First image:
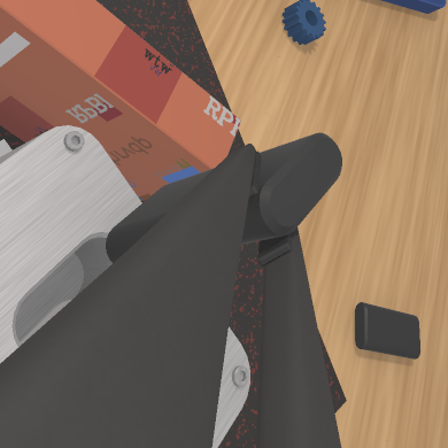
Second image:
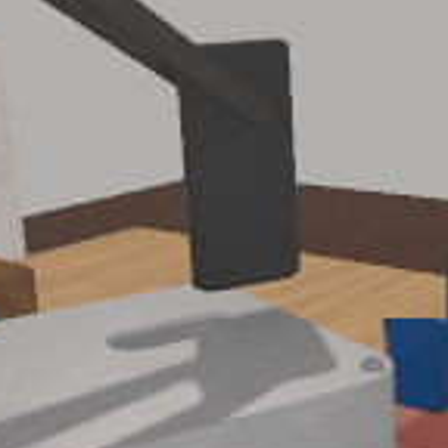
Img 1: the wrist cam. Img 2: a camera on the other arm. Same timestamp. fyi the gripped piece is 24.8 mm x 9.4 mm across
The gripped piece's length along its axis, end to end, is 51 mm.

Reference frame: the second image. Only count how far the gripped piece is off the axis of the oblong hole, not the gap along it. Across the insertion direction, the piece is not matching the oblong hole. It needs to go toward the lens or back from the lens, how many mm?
Toward the lens, 9.4 mm.

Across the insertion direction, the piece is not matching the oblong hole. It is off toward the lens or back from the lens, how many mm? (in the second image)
Back from the lens, 9.4 mm.

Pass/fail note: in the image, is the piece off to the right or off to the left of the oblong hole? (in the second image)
Off to the right
